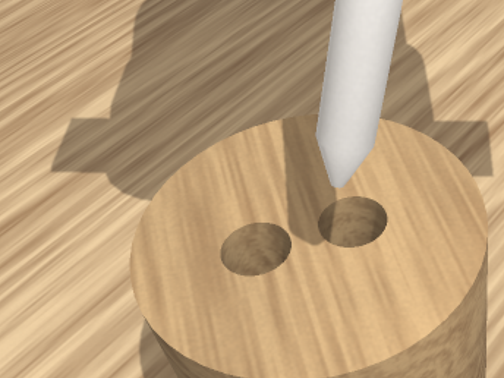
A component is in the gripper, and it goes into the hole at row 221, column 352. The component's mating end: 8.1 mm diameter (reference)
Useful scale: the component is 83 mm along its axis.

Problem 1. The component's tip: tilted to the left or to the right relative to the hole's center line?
left

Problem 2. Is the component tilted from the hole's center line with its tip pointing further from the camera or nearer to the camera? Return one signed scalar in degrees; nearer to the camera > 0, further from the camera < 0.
10.4

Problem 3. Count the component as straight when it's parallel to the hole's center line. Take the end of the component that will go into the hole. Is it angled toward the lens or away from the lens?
Toward the lens

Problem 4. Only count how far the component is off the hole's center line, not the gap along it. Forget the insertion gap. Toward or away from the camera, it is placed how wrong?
Too much toward the camera
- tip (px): (337, 184)
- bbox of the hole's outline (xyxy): [318, 196, 387, 247]
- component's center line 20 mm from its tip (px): (360, 51)
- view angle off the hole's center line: 43.8°
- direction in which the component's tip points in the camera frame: [-0.22, 0.77, 0.60]
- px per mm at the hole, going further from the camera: 4.3
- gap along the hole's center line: 19 mm
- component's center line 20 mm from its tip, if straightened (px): (315, 66)
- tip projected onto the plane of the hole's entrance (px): (353, 268)
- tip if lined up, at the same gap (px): (337, 135)
